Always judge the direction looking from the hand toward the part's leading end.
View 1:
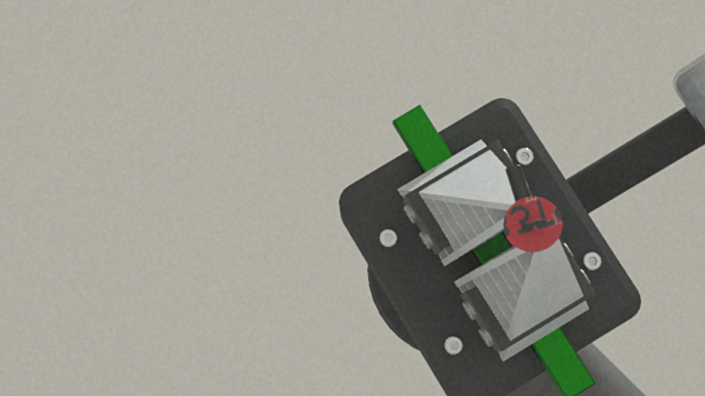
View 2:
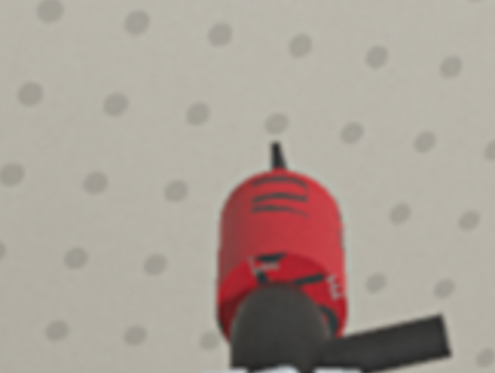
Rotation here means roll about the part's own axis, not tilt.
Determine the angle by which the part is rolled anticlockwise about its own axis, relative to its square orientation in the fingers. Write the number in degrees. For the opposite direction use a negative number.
15
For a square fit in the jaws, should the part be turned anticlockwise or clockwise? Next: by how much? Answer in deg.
15° clockwise
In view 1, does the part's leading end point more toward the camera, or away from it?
toward
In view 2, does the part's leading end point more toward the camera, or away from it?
away
